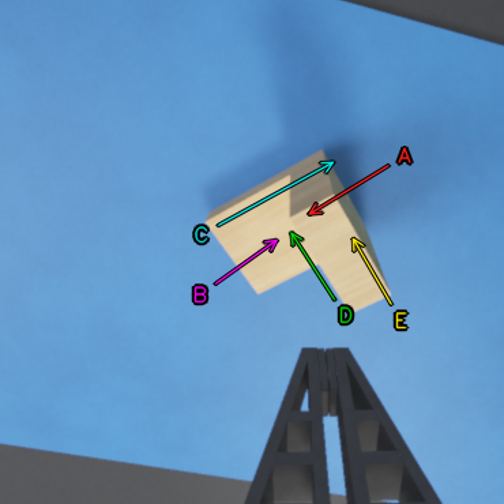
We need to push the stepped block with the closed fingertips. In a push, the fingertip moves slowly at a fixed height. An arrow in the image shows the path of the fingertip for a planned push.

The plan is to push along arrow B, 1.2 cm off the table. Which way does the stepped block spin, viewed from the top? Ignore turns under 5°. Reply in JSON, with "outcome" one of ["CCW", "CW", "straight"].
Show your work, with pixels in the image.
The push goes from (215, 283) to (276, 240).
In the image, it goes mostly right.
The center of mass is at (311, 227). Projected to the push's height, it's at (310, 216).
The push's line passes through the center of mass.
Pushing right, through the center of mass, slides it with almost no turn.
Answer: {"outcome": "straight"}
